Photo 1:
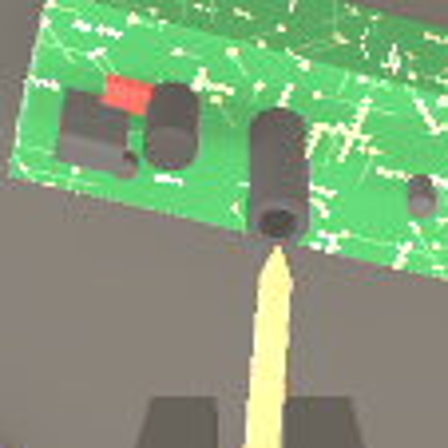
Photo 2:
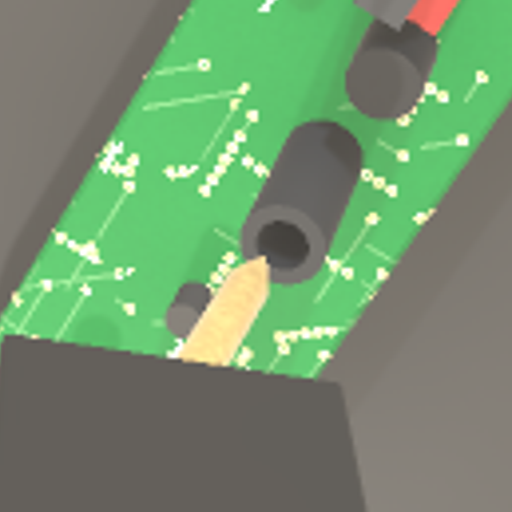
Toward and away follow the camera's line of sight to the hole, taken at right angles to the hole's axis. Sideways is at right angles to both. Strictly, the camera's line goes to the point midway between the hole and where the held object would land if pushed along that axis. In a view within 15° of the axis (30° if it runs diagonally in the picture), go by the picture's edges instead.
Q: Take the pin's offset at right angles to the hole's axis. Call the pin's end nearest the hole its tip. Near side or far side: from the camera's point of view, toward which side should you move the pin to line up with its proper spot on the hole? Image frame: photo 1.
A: Near side

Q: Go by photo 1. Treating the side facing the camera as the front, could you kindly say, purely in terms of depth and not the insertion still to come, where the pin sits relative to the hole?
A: Behind it

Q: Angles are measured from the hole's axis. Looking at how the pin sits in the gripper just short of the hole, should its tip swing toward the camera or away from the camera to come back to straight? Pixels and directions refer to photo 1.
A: Its tip should swing 2° away from the camera.

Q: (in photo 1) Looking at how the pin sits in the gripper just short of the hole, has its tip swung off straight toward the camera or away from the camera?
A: Its tip has swung 2° toward the camera.

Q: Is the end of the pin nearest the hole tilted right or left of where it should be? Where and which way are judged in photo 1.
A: right

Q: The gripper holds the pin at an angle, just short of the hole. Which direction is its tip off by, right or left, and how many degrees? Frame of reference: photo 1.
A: Right, 3 degrees
